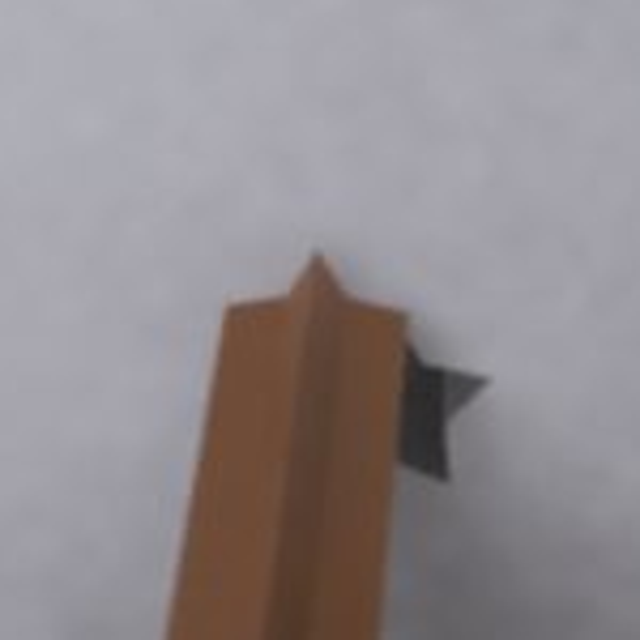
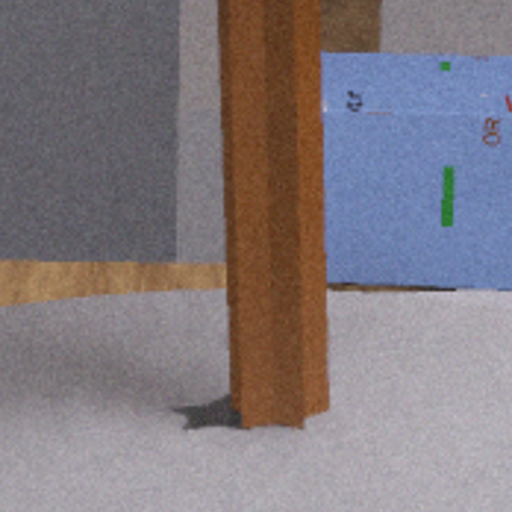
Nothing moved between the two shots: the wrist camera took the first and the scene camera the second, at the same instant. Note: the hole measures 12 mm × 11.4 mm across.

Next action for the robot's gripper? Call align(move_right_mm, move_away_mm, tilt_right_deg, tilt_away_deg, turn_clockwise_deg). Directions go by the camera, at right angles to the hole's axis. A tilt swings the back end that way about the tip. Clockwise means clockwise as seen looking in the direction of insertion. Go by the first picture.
align(4.1, 4.7, 2, 0, 0)
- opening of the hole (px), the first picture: (387, 406)
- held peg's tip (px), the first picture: (317, 332)
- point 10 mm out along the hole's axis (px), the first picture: (384, 500)
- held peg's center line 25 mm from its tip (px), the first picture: (284, 580)
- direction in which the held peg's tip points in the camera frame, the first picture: [0.03, -0.59, 0.80]
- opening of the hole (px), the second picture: (221, 414)
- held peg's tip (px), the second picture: (278, 416)
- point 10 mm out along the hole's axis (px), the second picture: (215, 322)
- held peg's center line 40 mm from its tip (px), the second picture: (267, 30)
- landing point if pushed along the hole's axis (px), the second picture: (278, 419)
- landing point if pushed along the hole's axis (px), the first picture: (317, 330)

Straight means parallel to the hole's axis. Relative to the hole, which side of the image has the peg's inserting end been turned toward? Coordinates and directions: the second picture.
Left

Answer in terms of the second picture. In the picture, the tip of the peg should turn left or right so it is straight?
right

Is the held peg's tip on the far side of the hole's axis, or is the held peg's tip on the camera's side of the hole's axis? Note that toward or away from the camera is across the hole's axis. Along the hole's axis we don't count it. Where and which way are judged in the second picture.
camera's side

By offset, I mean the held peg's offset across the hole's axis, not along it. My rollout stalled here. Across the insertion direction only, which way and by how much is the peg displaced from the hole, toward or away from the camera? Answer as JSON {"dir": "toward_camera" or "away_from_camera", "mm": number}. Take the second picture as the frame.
{"dir": "toward_camera", "mm": 2.4}
